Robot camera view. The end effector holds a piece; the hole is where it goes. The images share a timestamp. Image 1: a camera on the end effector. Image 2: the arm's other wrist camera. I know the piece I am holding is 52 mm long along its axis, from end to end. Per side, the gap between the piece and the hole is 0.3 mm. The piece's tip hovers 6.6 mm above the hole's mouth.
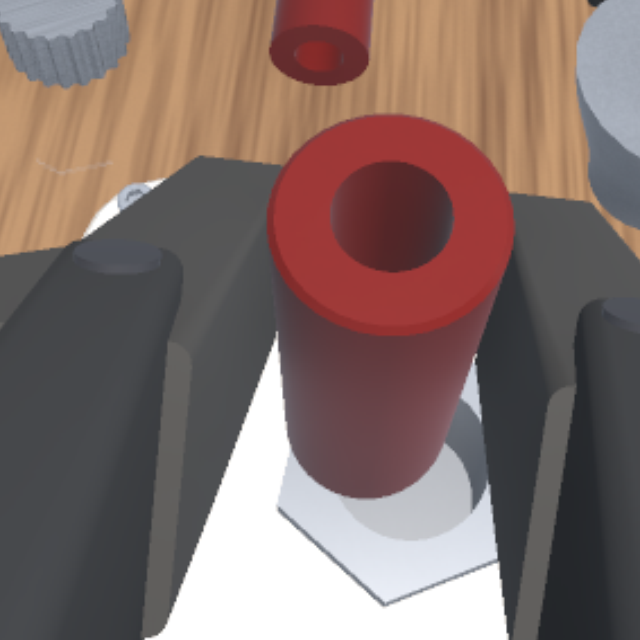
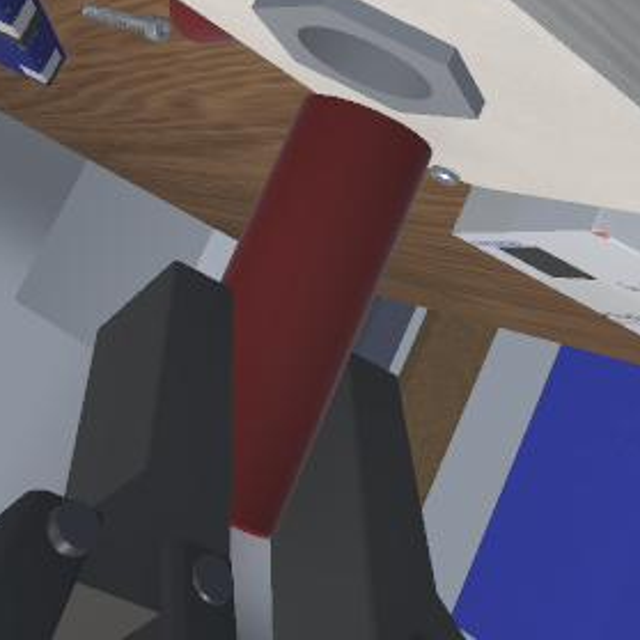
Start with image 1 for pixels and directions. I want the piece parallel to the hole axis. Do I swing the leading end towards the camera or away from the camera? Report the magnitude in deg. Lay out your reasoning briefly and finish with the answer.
If it were straight, the piece would be seen about 19° from end-on
It's seen about 16° from end-on
Its rear end leans 19 - 16 = 3° towards the camera, so its leading end points away from the camera
Answer: Towards, 3°
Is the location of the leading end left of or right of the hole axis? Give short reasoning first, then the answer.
Leading end at (367, 415), hole at (410, 456)
Gap along the axis ≈ 6.6 mm
Pushed straight in, it lands at (365, 433)
Its miss has a component of 49.1 px left
Scale that way ≈ 8.28 px/mm
Offset = 49.1 / 8.28 = 5.9 mm
Answer: Left
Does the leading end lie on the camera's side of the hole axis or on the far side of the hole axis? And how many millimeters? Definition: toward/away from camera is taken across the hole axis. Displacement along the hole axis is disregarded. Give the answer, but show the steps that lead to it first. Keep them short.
Image 1: leading end at (367, 415), hole at (410, 456)
Image 2: leading end at (366, 128), hole at (364, 63)
Let g be the gap along the axis, d the offset away from image 1's camera, and s the offset to the right in image 1
s ≈ -5.9 mm
In image 1 it looks 3.1 mm out along the axis: 0.3 g + 0.95 d + 0.07 s = 3.1
In image 2 it looks 7.6 mm out along the axis: 0.96 g + 0.24 d - 0.16 s = 7.6
Solving: g = 6.5 mm, d = 1.6 mm
Answer: Far side, 1.6 mm
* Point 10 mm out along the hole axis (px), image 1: (417, 429)
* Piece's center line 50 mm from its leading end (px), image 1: (390, 228)
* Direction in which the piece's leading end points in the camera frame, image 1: [-0.11, 0.53, 0.84]
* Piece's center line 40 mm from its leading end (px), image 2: (243, 410)
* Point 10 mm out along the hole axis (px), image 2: (332, 130)
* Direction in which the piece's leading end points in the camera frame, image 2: [0.41, -0.87, 0.26]
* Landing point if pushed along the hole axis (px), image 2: (386, 85)
